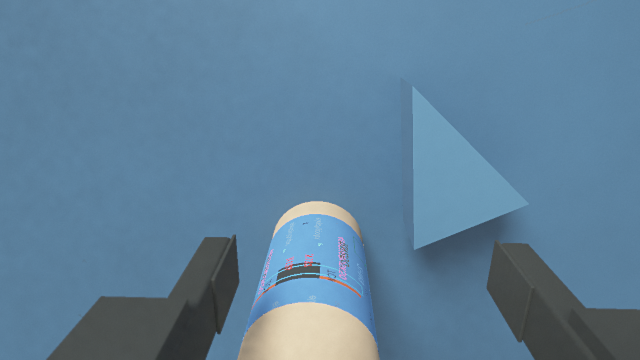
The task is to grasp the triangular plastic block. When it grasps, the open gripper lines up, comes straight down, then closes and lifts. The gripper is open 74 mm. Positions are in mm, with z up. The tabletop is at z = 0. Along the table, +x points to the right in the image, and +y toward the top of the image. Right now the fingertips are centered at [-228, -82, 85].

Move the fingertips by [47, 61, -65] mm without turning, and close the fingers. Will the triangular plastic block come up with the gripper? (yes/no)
no

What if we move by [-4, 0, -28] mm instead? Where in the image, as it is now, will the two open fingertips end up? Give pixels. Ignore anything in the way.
[244, 216] and [449, 220]

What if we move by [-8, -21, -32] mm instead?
[238, 259] and [429, 263]

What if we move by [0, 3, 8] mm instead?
[231, 265] and [503, 271]

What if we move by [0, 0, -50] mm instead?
[264, 193] and [445, 197]

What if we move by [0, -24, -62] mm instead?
[271, 231] and [432, 234]

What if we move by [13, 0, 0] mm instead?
[283, 259] and [537, 265]

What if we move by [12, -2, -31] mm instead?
[288, 220] and [491, 224]

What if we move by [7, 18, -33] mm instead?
[274, 164] and [483, 167]
